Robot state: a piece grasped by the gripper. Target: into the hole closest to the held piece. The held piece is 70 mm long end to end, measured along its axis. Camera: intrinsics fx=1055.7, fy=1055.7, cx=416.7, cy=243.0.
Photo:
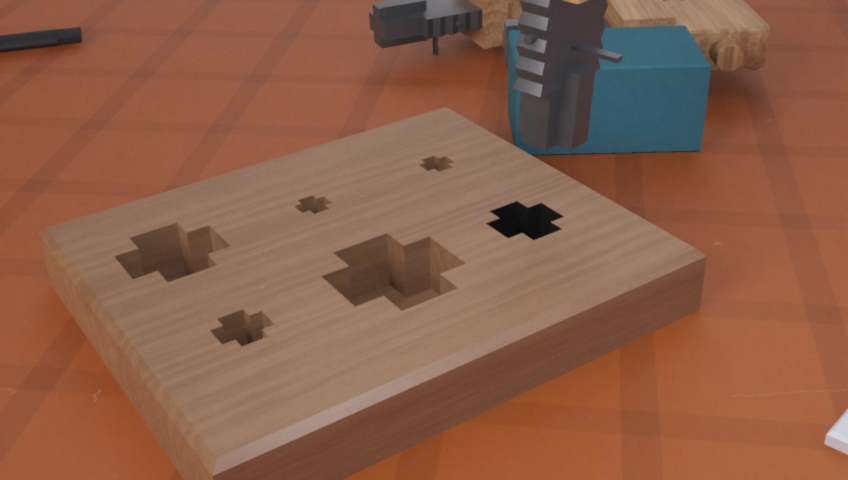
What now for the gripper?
Swing the piece's top 3 degrees to the left, pivoting on its leading end. Turn it 16 degrees clockwise, as seen from its top. Move the piece 4.7 mm to the left and 2.7 mm toward the viewer. Then push it straight in.
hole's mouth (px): (525,220)
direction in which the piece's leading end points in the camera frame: [-0.02, 0.87, 0.50]
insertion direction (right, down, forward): [0.03, 0.85, 0.52]
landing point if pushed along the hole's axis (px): (548,214)
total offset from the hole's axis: 5.4 mm
